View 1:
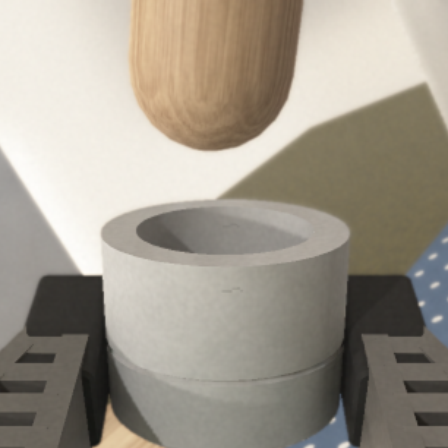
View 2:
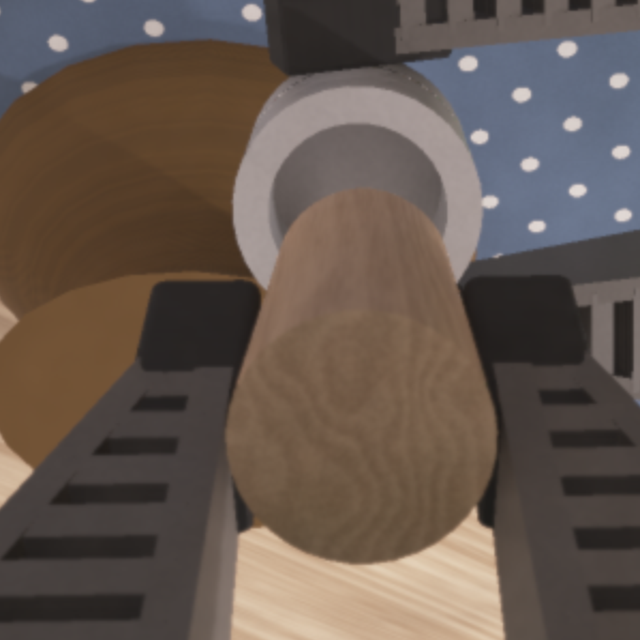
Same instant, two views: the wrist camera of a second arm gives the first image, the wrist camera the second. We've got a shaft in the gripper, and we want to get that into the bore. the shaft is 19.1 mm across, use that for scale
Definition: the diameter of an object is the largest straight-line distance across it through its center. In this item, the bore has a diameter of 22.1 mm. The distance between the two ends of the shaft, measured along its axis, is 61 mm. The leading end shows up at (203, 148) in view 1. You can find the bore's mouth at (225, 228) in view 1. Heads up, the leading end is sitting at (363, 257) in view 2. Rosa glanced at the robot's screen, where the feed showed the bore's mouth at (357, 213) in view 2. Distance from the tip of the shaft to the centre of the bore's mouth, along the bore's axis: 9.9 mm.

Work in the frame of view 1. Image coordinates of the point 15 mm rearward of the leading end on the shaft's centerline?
(216, 13)
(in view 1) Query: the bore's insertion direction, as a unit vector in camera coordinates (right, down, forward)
[0.00, 0.91, 0.40]
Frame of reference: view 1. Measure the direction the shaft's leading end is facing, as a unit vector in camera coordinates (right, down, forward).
[-0.10, 0.91, 0.40]
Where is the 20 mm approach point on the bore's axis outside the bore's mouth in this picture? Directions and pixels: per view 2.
(357, 265)
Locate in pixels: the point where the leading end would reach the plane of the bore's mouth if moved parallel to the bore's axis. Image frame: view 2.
(363, 232)
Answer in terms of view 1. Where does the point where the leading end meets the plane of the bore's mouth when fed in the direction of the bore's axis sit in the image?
(204, 229)
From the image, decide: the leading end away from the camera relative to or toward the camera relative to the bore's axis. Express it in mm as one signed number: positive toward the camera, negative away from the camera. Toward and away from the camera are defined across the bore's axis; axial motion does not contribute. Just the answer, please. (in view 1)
+0.4
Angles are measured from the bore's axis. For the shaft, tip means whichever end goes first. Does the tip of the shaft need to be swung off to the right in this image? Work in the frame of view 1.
Yes.
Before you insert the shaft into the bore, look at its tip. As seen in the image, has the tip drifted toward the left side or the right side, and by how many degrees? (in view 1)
The left side, 6.0 degrees
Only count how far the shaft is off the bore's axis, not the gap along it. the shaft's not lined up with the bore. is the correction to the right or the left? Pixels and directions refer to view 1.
to the right
